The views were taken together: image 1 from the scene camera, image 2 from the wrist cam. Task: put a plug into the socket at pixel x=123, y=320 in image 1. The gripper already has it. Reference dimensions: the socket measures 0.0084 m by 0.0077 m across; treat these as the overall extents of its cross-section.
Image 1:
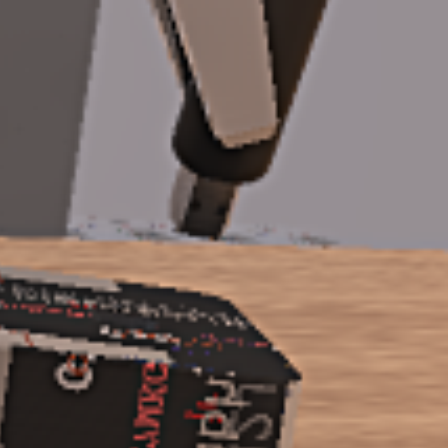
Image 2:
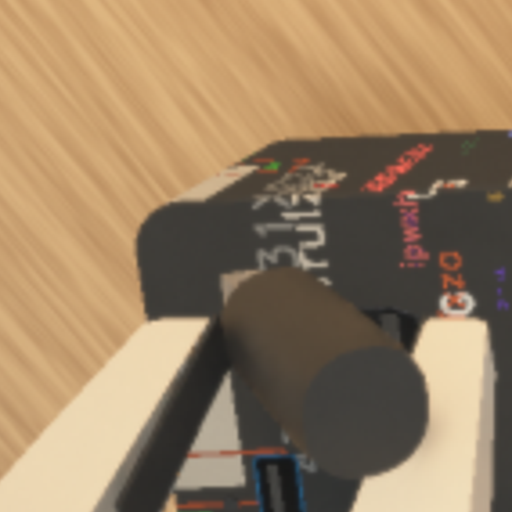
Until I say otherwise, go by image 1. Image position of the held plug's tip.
x=198, y=221
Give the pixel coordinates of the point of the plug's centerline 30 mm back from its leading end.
x=254, y=48
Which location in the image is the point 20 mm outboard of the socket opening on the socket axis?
x=145, y=170
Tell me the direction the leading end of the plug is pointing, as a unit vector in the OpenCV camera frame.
[-0.17, 0.77, 0.61]
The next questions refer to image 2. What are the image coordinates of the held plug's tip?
x=255, y=301
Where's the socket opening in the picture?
x=389, y=339
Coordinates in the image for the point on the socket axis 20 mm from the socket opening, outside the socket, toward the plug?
x=340, y=397
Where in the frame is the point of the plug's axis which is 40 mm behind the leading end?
x=344, y=390
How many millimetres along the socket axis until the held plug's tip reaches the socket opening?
12.8 mm
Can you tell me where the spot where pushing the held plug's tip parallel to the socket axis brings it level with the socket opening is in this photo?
x=293, y=270
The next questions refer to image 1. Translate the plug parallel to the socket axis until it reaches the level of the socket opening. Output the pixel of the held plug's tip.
x=184, y=313
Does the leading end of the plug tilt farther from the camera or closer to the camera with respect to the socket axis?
farther
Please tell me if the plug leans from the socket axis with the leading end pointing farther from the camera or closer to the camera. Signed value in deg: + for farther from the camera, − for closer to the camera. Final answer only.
+32
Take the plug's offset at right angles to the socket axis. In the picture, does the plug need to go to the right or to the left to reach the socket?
It needs to go to the left.
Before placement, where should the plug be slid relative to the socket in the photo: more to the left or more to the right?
It should be slid more to the left.
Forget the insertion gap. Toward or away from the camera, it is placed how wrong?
Too far away from the camera
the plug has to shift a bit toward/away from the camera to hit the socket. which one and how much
toward, 13.1 mm
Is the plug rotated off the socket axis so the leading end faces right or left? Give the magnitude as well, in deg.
left, 7°
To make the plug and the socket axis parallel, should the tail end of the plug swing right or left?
left
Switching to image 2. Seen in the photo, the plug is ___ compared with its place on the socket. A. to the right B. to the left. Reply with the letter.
B
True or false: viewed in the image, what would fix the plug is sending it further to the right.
True
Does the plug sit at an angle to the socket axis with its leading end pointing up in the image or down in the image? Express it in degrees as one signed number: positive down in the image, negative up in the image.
+3
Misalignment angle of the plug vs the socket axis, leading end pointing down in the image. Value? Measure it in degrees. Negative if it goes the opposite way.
+3
